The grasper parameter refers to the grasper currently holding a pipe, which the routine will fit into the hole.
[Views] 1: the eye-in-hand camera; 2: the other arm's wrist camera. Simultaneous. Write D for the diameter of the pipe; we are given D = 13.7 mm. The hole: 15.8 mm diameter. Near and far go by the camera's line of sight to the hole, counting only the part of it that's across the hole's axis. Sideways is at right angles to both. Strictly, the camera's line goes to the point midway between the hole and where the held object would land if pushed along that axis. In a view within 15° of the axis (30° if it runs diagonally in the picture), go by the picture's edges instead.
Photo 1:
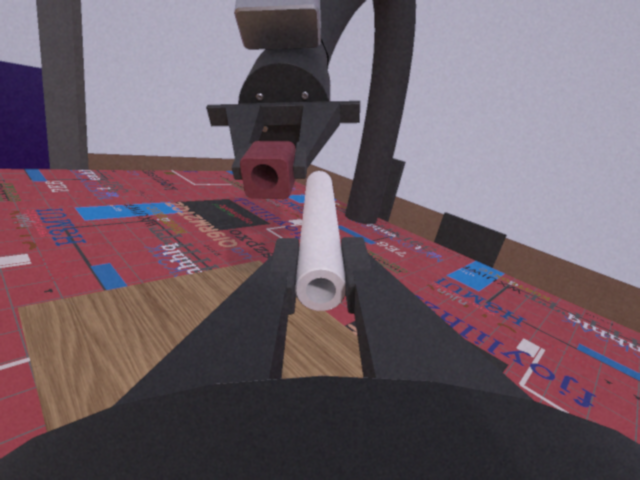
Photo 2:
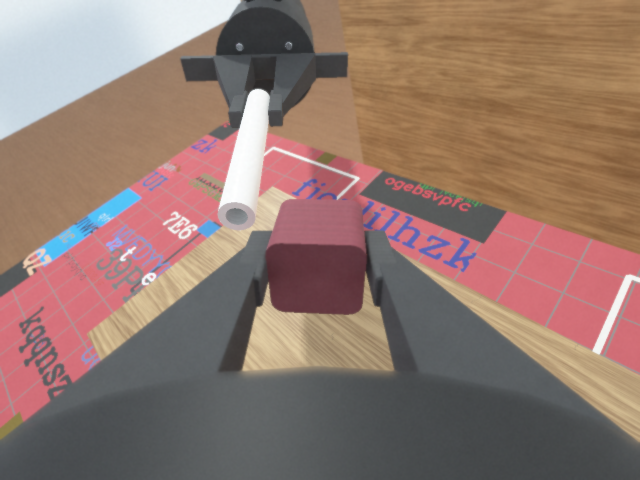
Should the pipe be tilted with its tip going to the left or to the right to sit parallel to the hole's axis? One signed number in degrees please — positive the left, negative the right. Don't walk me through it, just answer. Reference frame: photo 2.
9
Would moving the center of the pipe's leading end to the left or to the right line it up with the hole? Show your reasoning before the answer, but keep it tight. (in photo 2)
Tip at (236, 216), hole at (321, 228)
Gap along the axis ≈ 6.7 mm
Pushed straight in, it lands at (231, 226)
Its miss has a component of 86.7 px to the left
Scale that way ≈ 2.88 px/mm
Offset = 86.7 / 2.88 = 30.1 mm
=> Right
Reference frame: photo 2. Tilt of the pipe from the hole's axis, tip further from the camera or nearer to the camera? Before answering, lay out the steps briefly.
Tip at (236, 216)
50 mm back along its center line: (250, 148)
If it were straight, that would be at (263, 165)
The difference has a component of 13.0 px nearer to the camera
At about 1.93 px/mm, that's 13.0 / 1.93 = 6.7 mm
Its rear end leans asin(6.7 / 50) = 8° that way, so its tip points further from the camera
=> Further
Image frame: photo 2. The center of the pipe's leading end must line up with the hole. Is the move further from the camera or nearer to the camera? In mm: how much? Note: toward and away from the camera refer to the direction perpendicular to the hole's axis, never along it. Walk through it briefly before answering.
Photo 2: tip at (236, 216), hole at (321, 228)
Photo 1: tip at (319, 183), hole at (264, 176)
Let g be the gap along the axis, d the offset away from photo 2's camera, and s the offset to the right in photo 2
s ≈ -30.1 mm
In photo 2 it looks 1.0 mm out along the axis: 0.53 g - 0.82 d - 0.2 s = 1.0
In photo 1 it looks -11.3 mm out along the axis: 0.48 g + 0.56 d + 0.68 s = -11.3
Solving: g = 6.8 mm, d = 10.5 mm
=> 10.5 mm nearer
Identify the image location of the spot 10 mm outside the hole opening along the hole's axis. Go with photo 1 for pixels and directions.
(260, 184)
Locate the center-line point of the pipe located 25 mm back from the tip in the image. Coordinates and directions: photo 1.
(319, 197)
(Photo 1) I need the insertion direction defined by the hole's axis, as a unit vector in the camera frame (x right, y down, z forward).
[0.10, -0.57, 0.82]
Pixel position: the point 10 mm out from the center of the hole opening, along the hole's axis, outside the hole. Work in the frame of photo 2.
(323, 213)
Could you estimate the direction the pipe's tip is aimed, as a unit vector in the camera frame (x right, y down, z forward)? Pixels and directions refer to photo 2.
[0.04, 0.70, -0.72]
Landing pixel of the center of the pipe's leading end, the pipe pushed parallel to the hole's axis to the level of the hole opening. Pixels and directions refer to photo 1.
(320, 178)
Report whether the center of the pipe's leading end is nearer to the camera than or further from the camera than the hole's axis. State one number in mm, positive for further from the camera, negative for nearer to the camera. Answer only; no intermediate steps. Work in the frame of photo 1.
-12.2
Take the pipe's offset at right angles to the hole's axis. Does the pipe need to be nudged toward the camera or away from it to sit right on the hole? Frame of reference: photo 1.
Away from it
